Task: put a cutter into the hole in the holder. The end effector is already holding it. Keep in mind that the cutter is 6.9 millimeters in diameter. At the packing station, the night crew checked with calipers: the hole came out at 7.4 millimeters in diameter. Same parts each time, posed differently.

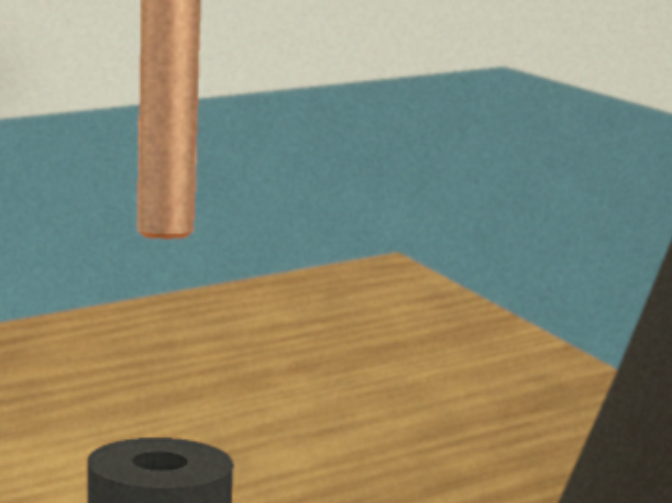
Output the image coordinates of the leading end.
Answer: [165, 235]
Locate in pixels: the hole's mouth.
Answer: [159, 460]
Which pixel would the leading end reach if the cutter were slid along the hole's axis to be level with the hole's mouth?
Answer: [159, 460]

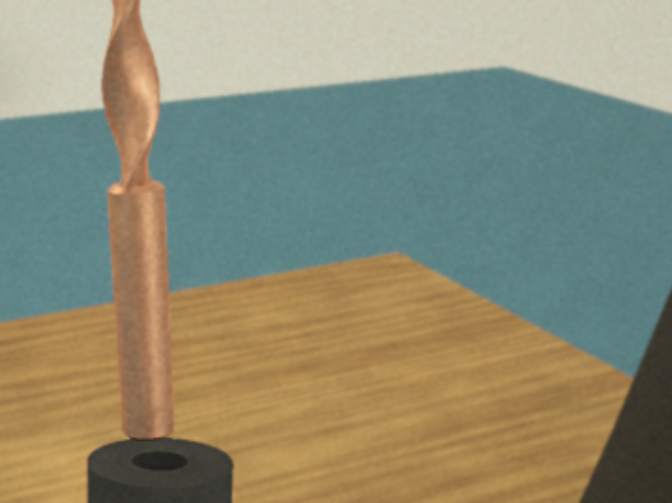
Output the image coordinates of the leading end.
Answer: [148, 434]
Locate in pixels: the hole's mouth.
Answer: [159, 460]
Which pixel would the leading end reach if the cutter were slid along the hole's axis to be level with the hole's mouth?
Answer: [148, 458]

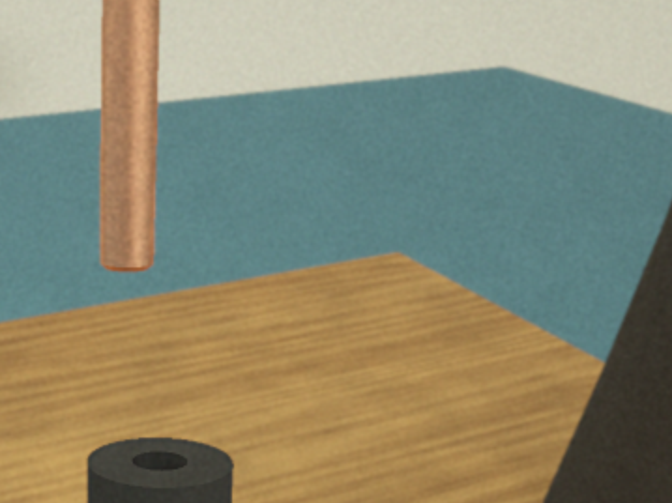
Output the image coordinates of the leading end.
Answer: [126, 268]
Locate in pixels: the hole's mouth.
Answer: [159, 460]
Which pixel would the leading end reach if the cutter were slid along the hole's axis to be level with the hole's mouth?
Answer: [124, 449]

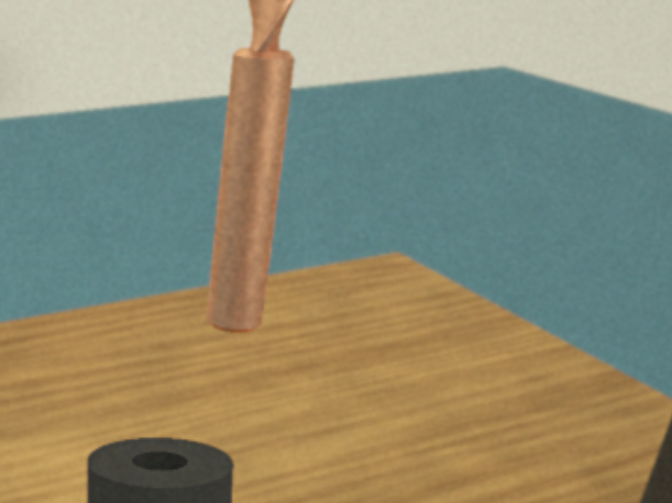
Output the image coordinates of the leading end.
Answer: [233, 325]
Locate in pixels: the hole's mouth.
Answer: [159, 460]
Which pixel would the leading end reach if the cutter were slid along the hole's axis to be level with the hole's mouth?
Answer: [226, 464]

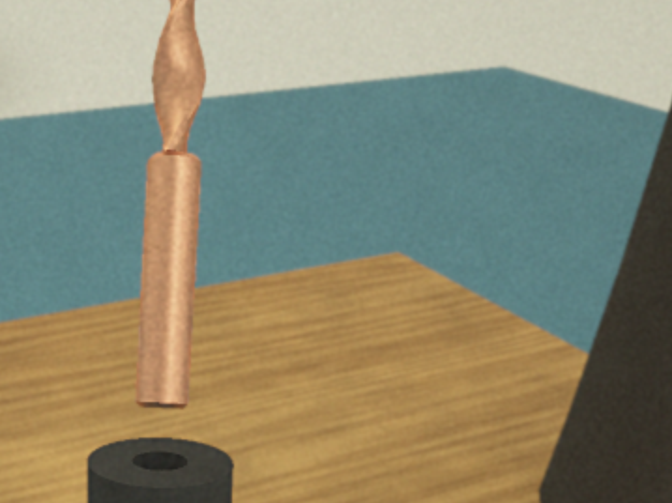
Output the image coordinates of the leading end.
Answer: [161, 408]
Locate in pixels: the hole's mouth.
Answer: [159, 460]
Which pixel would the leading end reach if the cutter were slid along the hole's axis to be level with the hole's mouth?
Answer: [160, 461]

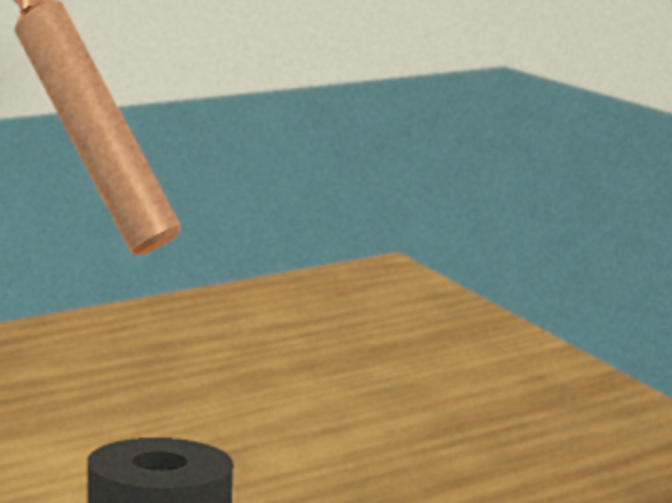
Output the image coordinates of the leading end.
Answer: [158, 244]
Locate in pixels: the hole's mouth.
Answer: [159, 460]
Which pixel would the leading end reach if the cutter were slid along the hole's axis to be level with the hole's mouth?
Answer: [153, 458]

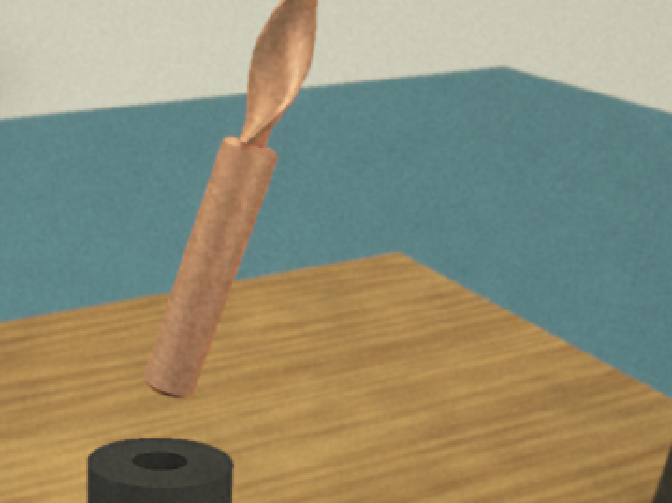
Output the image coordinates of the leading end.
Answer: [166, 389]
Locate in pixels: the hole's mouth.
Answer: [159, 460]
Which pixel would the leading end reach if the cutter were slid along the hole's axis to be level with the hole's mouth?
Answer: [165, 457]

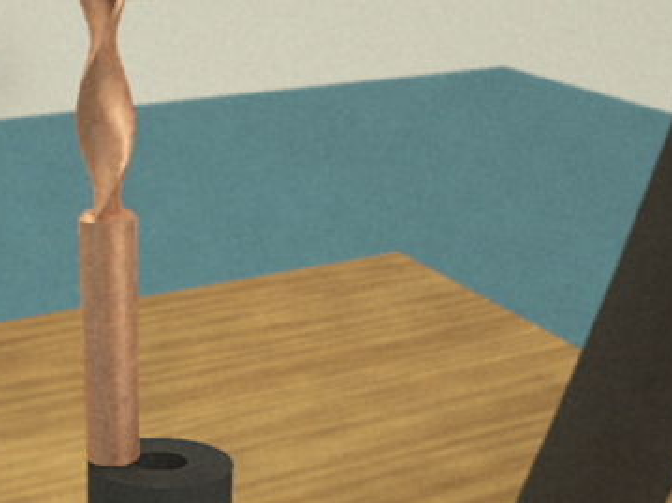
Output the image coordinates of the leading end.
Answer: [112, 460]
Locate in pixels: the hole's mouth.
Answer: [159, 460]
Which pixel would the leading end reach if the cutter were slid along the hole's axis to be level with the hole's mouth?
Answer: [112, 462]
